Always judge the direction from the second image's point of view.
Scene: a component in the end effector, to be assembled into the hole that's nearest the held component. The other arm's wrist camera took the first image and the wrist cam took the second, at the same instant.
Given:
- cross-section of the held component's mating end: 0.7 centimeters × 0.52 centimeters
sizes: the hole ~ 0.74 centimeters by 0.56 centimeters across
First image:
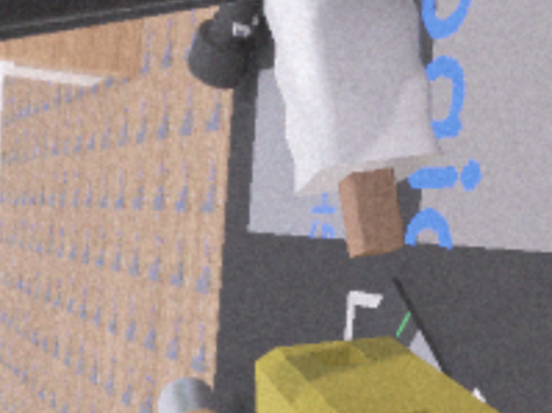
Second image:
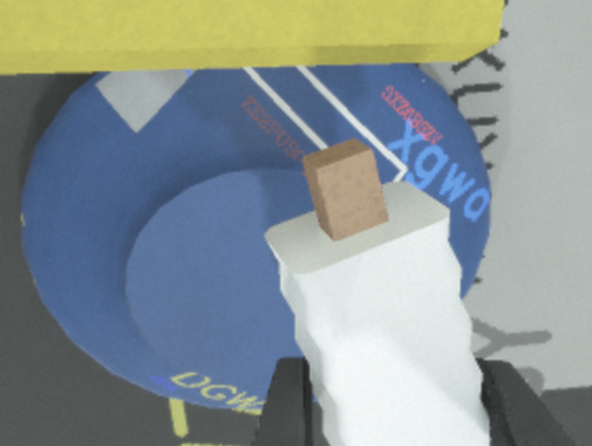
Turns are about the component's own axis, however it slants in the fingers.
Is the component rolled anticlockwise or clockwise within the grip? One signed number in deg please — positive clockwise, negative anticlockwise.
-19
